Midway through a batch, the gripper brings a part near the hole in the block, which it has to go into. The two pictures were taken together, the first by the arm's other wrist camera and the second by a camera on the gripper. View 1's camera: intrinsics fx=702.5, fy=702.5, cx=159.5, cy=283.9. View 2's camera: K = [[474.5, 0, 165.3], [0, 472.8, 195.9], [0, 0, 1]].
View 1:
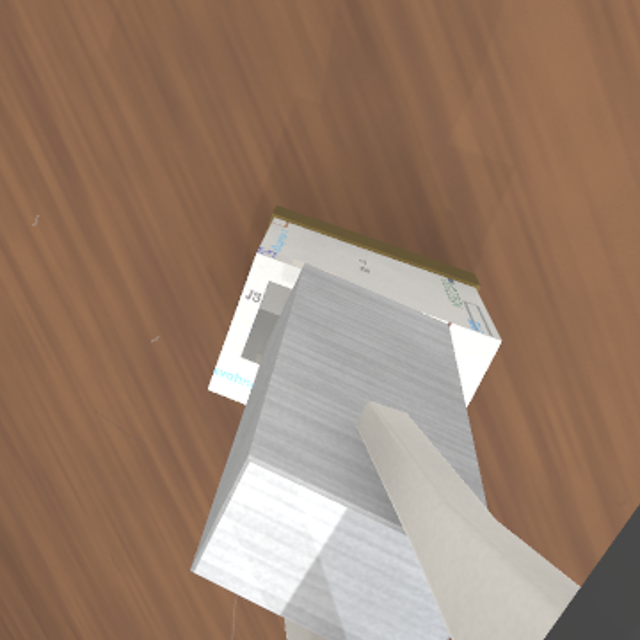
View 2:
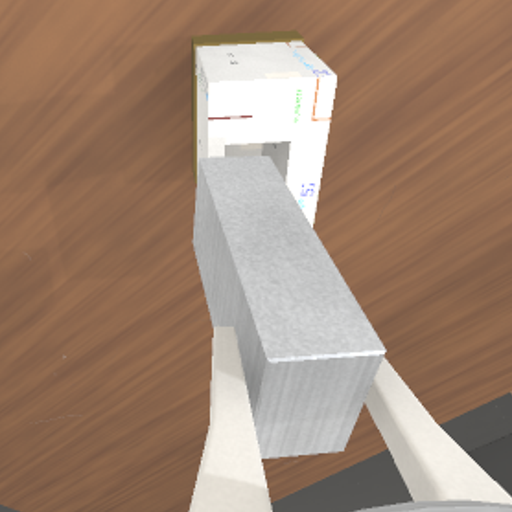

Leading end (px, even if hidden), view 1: (353, 333)
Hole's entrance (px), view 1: (317, 343)
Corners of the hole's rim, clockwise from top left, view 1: (268, 280), (400, 328), (364, 404), (240, 357)
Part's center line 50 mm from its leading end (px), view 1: (344, 448)
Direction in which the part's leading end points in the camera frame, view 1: [0.28, -0.36, 0.89]
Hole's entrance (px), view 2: (254, 184)
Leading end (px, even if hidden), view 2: (228, 200)
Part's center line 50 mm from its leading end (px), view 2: (268, 302)
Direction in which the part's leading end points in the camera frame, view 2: [-0.10, -0.55, 0.83]
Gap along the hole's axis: 18.2 mm
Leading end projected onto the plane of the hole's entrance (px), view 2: (221, 174)
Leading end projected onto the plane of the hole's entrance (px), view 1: (354, 308)
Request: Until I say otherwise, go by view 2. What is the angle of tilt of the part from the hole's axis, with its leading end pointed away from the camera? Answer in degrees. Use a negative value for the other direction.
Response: -1.4
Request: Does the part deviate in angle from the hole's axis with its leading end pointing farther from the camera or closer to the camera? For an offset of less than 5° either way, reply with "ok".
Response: ok
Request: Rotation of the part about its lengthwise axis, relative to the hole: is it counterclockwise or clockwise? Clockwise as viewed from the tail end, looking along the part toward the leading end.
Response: Clockwise
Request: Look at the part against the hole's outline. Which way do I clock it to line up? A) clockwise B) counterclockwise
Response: B
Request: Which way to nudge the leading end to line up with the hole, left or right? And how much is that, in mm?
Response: Right, 11.0 mm
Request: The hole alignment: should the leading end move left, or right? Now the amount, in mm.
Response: Right, 11.0 mm
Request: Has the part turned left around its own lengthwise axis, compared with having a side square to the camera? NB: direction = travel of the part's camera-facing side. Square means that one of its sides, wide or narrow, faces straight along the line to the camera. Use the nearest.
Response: No
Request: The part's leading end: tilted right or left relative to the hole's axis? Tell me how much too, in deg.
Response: Left, 3.3°
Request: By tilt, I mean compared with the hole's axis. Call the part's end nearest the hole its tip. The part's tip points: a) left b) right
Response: a
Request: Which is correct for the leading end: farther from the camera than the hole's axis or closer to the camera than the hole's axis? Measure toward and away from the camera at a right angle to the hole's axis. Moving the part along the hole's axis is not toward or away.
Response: Closer
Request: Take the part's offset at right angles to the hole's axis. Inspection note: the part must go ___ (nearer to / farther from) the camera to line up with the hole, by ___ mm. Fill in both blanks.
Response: Farther from, 9.2 mm
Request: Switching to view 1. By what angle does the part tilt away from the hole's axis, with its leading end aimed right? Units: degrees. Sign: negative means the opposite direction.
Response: 1.3
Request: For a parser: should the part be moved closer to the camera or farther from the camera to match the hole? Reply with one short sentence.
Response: It should be moved farther from the camera.
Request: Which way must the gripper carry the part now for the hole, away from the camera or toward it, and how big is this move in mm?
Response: Away from the camera, 11.2 mm.
